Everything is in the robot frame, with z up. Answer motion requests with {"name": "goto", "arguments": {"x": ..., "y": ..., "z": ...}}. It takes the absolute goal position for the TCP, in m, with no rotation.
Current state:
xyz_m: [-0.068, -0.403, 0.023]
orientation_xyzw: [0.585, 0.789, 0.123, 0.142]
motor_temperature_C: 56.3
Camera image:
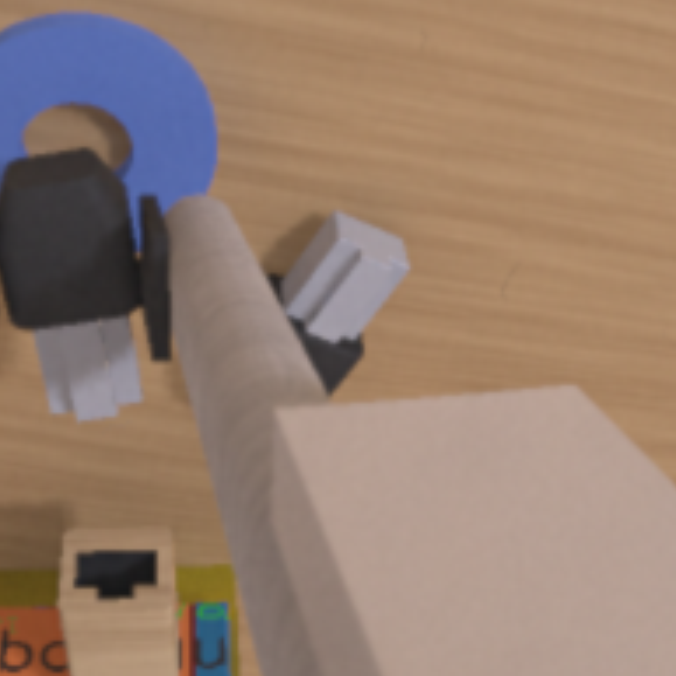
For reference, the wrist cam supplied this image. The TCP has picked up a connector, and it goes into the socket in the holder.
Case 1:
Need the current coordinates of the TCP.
[-0.068, -0.403, 0.023]
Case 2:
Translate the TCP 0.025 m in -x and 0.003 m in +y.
{"name": "goto", "arguments": {"x": -0.093, "y": -0.400, "z": 0.023}}
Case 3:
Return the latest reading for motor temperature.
56.3 C
